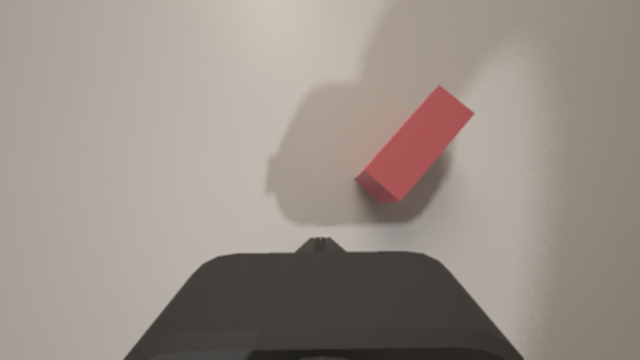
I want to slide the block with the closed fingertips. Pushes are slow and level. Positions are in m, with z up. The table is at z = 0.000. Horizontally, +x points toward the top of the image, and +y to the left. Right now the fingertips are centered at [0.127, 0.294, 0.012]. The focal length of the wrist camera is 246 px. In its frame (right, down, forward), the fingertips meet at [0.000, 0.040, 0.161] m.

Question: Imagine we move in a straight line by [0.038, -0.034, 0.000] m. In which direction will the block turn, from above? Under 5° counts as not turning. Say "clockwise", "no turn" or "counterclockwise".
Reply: no turn

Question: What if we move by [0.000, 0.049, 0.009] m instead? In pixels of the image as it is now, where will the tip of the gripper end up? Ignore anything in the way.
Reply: [241, 242]

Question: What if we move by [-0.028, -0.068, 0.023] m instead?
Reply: [444, 298]

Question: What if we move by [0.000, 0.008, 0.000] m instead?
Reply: [308, 241]
